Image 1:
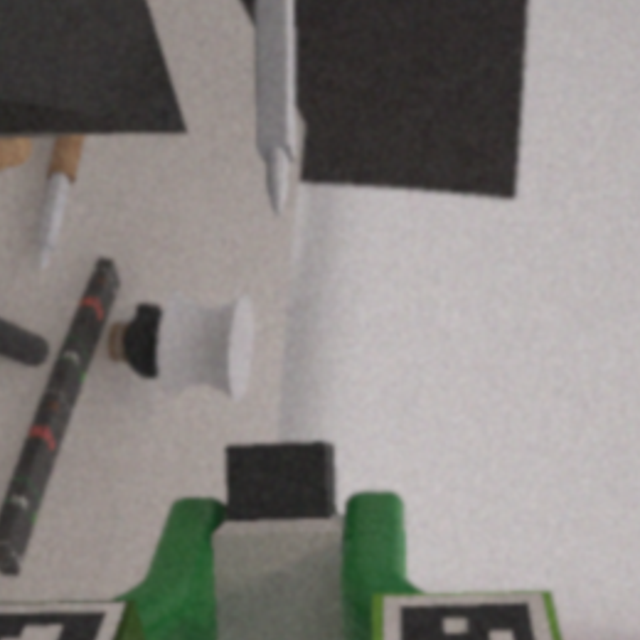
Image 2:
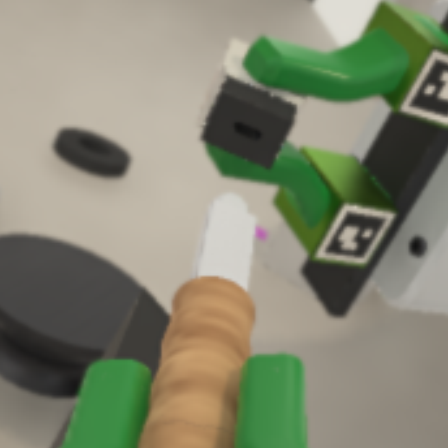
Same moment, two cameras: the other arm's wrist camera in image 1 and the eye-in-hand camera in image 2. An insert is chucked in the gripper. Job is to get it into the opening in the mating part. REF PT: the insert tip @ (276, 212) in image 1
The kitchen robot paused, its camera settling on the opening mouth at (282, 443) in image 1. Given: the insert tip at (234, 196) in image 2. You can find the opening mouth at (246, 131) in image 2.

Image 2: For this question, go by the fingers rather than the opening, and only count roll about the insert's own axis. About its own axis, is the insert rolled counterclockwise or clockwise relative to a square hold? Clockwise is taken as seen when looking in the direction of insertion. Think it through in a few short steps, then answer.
Across its tip, its midline runs from (227, 193) to (240, 199)
Square in the fingers, that would run from (226, 196) to (241, 196)
So it's rolled about 28° clockwise
Answer: clockwise
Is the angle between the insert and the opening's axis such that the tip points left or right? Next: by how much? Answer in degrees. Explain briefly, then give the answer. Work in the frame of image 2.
Tip at (234, 196)
50 mm back along its center line: (203, 371)
If it were straight, that would be at (200, 371)
The difference has a component of 2.5 px right
At about 7.98 px/mm, that's 2.5 / 7.98 = 0.3 mm
Its tail end leans asin(0.3 / 50) = 0° that way
Answer: 0°
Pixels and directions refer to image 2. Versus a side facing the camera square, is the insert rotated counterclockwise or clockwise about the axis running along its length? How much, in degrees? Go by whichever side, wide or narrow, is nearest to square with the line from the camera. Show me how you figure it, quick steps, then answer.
Across its tip, its midline runs from (227, 193) to (240, 199)
Square to the camera, that would run from (227, 195) to (241, 197)
So it's rolled about 14° clockwise
Answer: 14° clockwise
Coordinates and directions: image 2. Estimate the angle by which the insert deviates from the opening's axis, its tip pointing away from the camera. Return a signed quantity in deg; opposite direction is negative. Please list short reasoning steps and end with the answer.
Tip at (234, 196)
50 mm back along its center line: (203, 371)
If it were straight, that would be at (200, 371)
The difference has a component of 1.0 px closer to the camera
At about 6.36 px/mm, that's 1.0 / 6.36 = 0.2 mm
Its tail end leans asin(0.2 / 50) = 0° that way
Answer: 0
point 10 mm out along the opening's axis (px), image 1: (280, 364)
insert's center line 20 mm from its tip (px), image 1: (275, 72)
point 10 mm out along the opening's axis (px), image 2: (242, 150)
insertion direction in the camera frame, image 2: [0.07, -0.65, 0.75]
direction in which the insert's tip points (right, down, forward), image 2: [0.06, -0.65, 0.76]
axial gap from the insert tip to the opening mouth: 29.8 mm
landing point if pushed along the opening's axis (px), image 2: (247, 131)
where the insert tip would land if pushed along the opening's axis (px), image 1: (283, 443)
